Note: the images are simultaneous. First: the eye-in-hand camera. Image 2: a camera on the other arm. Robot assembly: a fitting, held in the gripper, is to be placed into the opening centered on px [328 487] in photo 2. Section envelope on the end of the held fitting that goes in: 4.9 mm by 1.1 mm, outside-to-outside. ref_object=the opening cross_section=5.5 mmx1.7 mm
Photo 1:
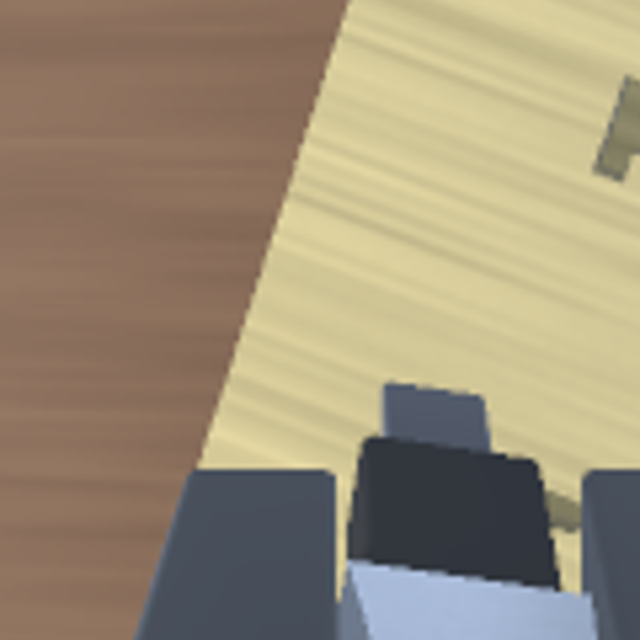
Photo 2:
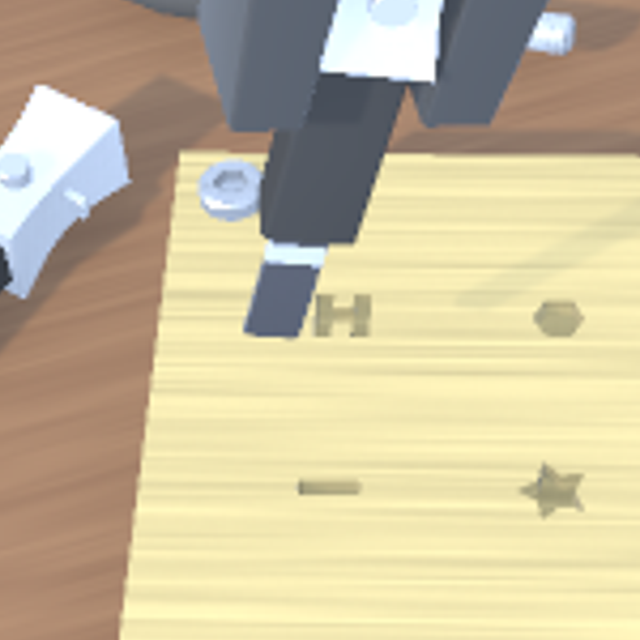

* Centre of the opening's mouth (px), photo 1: (532, 501)
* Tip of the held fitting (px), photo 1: (432, 398)
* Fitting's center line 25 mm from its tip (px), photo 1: (451, 588)
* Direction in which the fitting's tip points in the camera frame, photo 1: [0.00, -0.24, 0.97]
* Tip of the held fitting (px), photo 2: (271, 332)
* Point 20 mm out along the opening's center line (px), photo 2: (311, 342)
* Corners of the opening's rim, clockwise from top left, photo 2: (298, 478), (360, 479), (359, 495), (296, 494)
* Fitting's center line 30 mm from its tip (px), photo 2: (346, 86)
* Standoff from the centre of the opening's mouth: 13 mm
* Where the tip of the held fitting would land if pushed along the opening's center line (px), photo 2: (283, 423)
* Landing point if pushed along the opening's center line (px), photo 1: (492, 341)

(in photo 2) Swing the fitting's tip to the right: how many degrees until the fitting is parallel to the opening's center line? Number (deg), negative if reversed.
16

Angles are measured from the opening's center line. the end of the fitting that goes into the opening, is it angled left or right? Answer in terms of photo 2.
left

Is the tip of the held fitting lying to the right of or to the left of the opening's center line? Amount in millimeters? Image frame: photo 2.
Left, 3 mm

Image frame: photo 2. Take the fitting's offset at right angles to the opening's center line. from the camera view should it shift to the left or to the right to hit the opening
to the right

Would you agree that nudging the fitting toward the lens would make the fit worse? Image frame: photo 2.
No

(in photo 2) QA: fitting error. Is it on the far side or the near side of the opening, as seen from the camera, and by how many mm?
Far side, 8 mm

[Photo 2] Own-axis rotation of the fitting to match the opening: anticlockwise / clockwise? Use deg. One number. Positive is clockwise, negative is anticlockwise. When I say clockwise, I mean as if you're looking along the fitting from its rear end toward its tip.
9

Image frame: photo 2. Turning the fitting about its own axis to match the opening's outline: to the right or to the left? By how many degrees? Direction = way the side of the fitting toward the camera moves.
Left, 9°

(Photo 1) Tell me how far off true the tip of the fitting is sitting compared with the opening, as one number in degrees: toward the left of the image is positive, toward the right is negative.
15°

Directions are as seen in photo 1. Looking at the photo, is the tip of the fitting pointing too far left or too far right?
It's pointing too far left.
